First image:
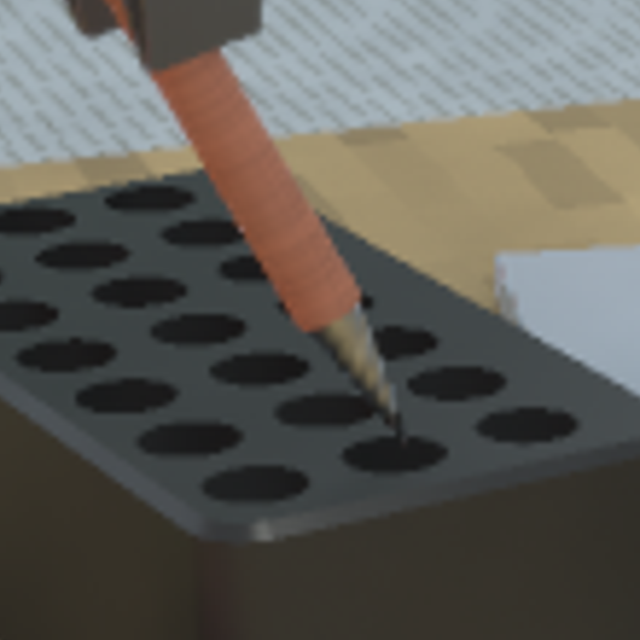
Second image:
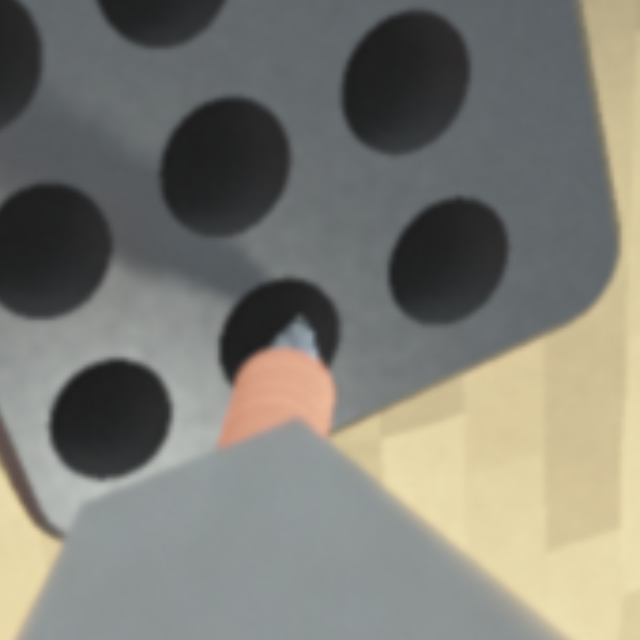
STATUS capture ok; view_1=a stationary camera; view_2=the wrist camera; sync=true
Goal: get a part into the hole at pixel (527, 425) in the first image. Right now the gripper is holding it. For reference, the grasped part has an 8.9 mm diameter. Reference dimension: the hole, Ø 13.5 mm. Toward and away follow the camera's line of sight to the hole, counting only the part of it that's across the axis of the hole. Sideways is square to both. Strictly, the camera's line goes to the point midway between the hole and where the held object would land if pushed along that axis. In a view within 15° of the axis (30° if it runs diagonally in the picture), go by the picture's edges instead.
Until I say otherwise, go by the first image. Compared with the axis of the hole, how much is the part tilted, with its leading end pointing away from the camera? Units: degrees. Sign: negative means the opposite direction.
5
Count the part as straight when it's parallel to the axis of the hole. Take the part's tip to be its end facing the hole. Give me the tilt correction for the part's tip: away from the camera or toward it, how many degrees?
Toward the camera, 5°
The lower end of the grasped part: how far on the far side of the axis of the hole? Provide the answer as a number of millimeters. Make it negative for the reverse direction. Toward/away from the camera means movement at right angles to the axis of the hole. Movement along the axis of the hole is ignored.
-6
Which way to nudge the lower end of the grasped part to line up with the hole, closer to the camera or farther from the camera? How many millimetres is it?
farther, 6 mm
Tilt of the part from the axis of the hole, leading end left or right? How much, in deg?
right, 26 degrees
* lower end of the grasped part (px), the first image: (408, 444)
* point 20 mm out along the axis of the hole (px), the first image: (523, 279)
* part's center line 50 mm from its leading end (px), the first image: (219, 120)
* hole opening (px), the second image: (448, 262)
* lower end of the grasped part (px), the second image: (301, 320)
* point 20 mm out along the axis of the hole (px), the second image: (548, 319)
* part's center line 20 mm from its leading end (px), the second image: (284, 390)
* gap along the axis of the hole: 0 mm
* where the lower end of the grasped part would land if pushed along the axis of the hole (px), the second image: (300, 319)
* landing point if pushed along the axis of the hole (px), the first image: (408, 447)
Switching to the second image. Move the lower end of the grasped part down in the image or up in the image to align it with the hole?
up
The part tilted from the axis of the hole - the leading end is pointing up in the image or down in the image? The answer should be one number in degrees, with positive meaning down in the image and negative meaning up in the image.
-15
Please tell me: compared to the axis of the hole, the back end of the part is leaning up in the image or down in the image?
down
